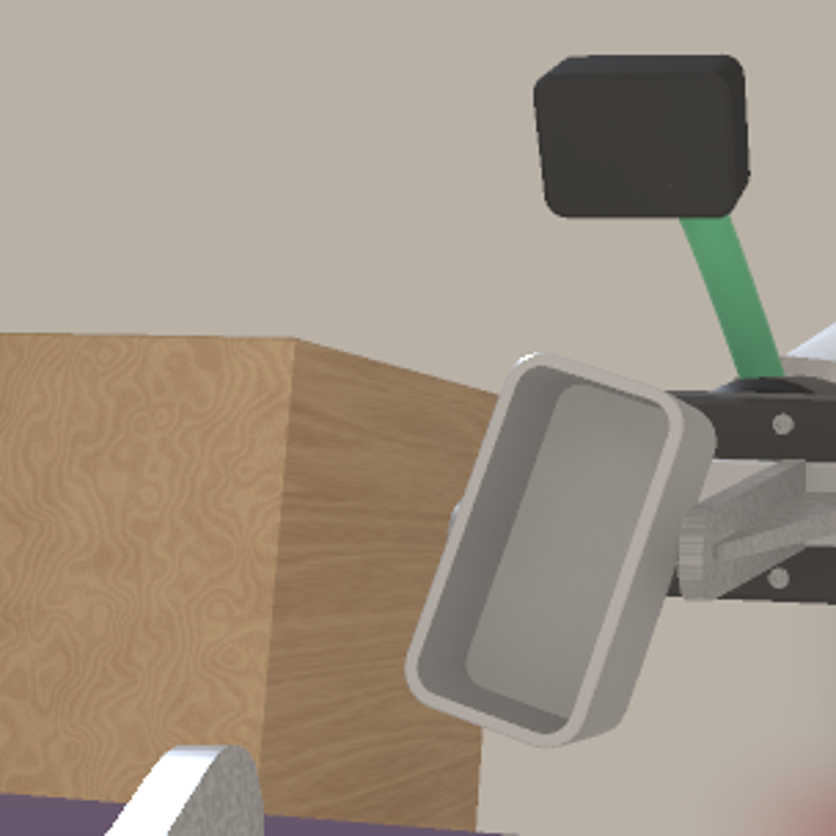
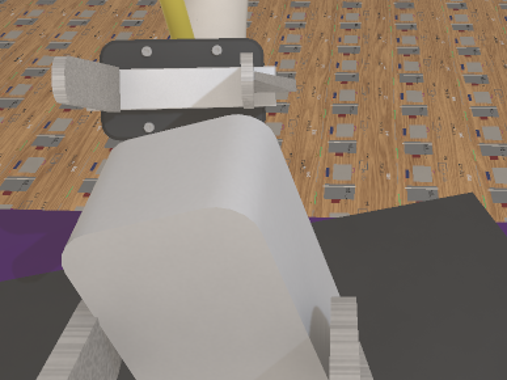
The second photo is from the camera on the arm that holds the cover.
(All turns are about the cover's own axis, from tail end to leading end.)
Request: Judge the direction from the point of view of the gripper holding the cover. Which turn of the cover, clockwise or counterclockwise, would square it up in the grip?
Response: clockwise
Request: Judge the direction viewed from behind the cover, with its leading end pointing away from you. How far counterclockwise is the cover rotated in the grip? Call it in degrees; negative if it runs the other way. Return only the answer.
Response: 16
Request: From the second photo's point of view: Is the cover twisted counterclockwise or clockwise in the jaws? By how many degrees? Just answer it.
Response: 16° counterclockwise
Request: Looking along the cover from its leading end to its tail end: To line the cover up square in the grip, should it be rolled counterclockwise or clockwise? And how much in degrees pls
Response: 16° counterclockwise
